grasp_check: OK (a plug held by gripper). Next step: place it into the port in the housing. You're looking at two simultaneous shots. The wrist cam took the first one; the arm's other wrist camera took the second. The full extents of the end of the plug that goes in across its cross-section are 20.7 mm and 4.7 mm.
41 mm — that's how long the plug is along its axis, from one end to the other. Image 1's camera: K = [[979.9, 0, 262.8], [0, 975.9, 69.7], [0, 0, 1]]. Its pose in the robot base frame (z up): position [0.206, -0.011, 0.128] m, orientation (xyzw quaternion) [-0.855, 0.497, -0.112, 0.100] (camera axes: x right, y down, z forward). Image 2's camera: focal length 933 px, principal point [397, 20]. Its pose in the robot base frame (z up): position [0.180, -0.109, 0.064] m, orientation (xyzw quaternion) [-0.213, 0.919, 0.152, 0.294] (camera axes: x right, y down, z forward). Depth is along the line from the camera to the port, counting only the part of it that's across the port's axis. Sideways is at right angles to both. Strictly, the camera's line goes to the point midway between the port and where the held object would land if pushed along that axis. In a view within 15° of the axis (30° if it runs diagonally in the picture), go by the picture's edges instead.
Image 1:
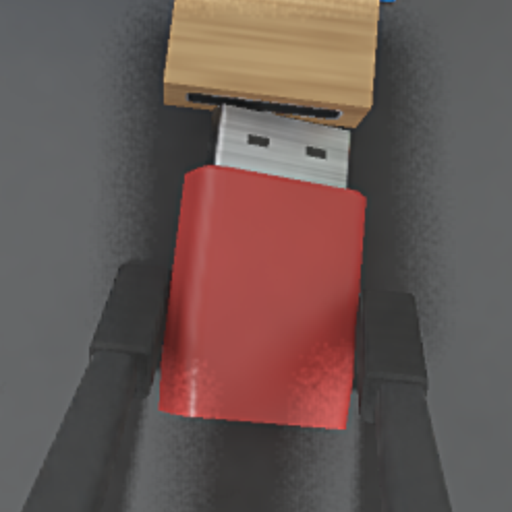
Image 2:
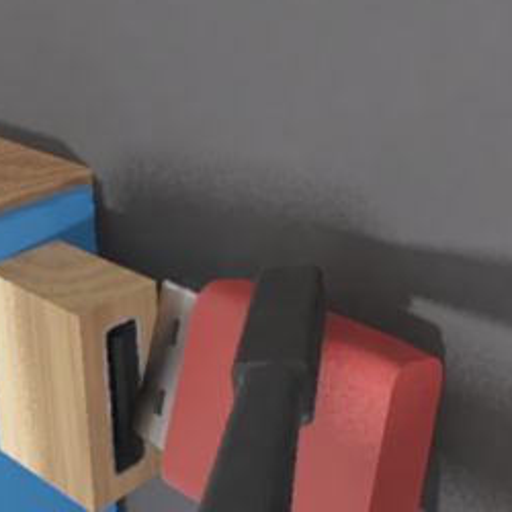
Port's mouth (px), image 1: [263, 106]
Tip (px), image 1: [283, 119]
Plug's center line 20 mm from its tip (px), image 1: [269, 258]
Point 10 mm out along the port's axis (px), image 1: [256, 176]
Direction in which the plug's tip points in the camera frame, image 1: [0.10, -0.95, 0.29]
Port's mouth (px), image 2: [125, 396]
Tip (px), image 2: [159, 354]
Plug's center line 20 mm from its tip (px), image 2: [264, 406]
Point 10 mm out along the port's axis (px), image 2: [175, 423]
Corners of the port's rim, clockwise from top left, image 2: [104, 331], [135, 315], [145, 457], [115, 476]
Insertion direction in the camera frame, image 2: [-0.80, -0.11, 0.60]
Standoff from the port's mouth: 0.2 mm
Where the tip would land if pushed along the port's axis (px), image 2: [158, 354]
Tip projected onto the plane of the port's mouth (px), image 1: [283, 118]
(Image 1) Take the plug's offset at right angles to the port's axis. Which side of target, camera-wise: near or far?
Far.
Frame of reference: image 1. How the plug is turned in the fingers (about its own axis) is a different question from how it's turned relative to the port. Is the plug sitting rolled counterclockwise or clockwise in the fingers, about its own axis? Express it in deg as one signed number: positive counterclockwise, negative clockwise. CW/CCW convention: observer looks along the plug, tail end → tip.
-24
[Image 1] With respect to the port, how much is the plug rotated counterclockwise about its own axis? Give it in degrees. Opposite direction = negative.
-19
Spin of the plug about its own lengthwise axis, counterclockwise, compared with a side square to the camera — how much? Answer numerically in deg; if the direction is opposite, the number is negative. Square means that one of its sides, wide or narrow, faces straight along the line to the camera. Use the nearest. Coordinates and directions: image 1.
-24
